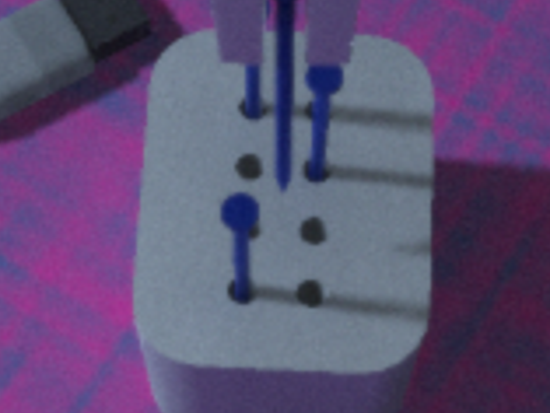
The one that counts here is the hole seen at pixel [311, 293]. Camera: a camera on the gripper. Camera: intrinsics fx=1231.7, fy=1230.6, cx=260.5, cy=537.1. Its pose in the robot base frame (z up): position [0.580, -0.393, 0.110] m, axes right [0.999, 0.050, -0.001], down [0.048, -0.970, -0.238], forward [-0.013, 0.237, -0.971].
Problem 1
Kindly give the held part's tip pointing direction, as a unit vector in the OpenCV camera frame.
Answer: [0.01, 0.42, 0.91]
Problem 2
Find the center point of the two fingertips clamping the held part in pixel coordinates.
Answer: x=285, y=37
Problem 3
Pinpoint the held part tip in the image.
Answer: x=283, y=193
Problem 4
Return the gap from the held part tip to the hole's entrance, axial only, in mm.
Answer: 12
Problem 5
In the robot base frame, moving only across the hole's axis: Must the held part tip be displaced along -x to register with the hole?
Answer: No
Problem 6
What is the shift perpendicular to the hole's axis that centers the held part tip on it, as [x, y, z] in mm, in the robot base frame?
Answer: [4.6, -8.7, 0.0]
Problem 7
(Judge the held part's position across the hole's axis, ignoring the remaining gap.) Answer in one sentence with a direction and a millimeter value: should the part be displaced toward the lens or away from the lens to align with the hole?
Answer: It should be displaced 9 mm toward the lens.
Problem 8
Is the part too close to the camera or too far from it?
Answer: Too far
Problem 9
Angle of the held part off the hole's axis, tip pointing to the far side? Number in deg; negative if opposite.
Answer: -11
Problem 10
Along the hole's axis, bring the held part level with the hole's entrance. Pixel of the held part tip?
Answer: x=281, y=235
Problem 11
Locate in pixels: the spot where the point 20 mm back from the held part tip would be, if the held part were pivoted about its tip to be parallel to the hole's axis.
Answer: x=286, y=106
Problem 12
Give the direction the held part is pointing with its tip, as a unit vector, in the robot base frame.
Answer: [0.02, -0.19, -0.98]
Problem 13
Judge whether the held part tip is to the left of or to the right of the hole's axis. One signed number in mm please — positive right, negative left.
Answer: -5
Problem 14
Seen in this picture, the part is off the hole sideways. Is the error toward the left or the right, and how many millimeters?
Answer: Toward the left, 5 mm
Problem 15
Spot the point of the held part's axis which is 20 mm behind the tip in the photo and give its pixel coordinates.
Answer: x=284, y=78
